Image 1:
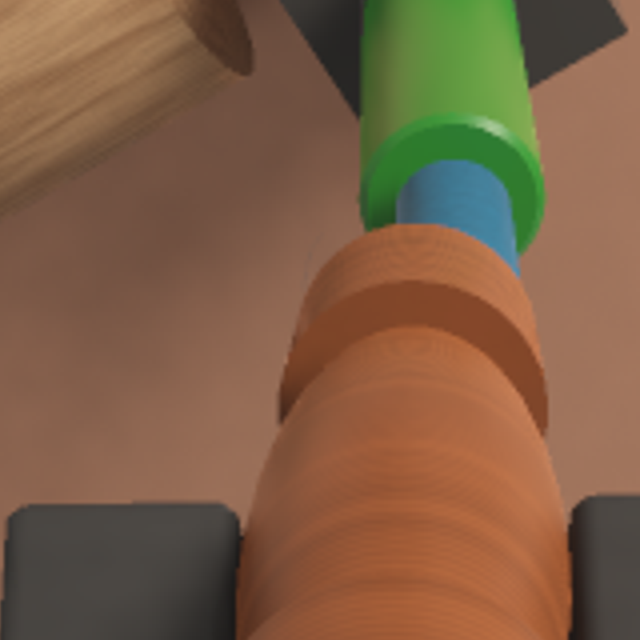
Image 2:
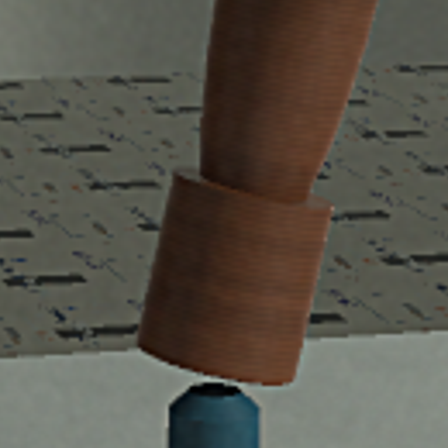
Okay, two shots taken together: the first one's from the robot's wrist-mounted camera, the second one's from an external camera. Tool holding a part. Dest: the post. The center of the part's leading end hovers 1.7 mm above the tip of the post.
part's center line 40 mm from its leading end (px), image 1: [405, 564]
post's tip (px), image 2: [214, 390]
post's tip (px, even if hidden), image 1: [462, 338]
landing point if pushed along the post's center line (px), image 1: [415, 327]
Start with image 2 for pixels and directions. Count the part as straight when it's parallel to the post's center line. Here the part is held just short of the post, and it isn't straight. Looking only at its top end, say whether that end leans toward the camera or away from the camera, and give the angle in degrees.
Away from the camera, 5°
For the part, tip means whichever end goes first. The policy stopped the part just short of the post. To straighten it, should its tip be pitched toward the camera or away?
Its tip should be pitched away from the camera.
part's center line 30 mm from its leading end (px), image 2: [287, 34]
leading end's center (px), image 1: [416, 339]
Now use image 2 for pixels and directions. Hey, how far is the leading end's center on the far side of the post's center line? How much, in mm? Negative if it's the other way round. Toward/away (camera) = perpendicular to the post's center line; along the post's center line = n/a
3.0
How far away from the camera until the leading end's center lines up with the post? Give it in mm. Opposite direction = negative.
-3.0
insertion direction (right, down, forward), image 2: [-0.01, 0.99, 0.14]
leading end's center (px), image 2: [214, 362]
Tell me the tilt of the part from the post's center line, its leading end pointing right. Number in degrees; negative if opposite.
-11
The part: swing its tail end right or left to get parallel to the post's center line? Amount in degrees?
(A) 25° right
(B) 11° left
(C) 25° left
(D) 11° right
B
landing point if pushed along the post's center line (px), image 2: [214, 380]
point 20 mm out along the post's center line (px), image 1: [474, 505]
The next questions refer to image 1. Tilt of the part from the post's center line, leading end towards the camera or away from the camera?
away
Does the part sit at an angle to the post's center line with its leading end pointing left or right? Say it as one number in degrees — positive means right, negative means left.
1
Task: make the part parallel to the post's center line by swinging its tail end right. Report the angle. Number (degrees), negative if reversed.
1
